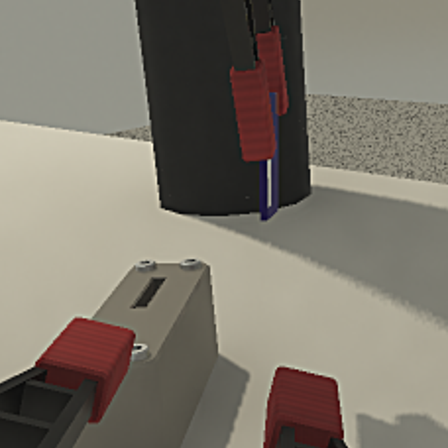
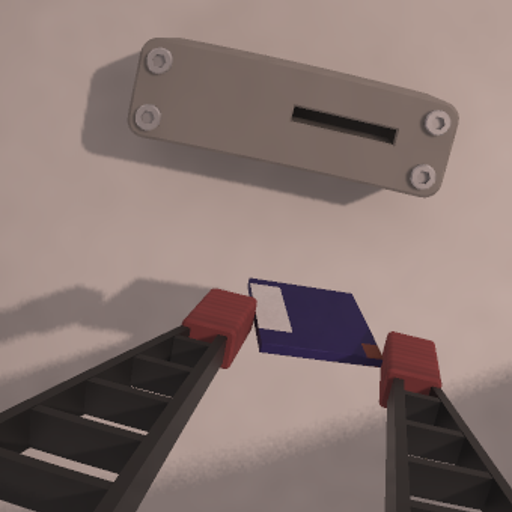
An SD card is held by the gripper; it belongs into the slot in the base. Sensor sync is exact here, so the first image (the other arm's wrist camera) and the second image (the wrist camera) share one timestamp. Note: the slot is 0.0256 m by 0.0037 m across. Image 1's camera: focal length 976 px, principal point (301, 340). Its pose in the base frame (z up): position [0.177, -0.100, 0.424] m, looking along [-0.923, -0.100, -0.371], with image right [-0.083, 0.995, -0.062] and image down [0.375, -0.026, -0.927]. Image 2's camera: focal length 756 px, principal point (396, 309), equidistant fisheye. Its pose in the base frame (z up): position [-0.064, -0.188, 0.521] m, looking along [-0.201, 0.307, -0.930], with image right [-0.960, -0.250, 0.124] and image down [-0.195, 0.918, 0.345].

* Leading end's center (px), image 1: (269, 215)
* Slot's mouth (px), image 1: (149, 291)
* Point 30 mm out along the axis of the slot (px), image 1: (136, 186)
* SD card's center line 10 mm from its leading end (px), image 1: (269, 177)
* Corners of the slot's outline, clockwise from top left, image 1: (153, 277), (165, 277), (145, 307), (131, 307)
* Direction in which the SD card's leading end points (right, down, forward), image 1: [0.00, 0.97, 0.24]
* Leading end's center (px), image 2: (300, 289)
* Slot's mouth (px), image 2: (344, 125)
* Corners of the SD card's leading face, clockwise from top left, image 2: (249, 277), (351, 293), (349, 301), (247, 285)
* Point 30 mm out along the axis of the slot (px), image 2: (352, 141)
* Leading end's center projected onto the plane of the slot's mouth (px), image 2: (299, 262)
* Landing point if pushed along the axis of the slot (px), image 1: (275, 290)

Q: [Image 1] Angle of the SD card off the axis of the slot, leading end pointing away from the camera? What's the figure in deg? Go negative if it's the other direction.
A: -7

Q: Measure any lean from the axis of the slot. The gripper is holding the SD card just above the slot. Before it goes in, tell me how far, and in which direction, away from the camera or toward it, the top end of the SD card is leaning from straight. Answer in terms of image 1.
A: 7 degrees, away from the camera

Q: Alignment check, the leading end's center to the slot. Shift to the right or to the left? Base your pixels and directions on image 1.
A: Left

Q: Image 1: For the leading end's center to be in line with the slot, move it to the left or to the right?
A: Left

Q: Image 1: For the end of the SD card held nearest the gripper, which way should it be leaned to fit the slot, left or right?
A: left

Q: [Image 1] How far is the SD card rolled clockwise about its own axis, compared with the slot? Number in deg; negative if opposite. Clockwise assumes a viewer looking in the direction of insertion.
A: 0

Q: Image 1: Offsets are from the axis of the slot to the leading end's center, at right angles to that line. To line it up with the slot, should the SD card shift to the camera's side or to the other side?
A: the other side

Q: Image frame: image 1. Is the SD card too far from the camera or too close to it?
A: Too close to the camera, by 9.9 mm.

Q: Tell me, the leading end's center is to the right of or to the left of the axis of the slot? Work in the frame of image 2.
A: Left

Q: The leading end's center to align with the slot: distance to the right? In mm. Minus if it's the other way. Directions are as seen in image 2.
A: +11.8
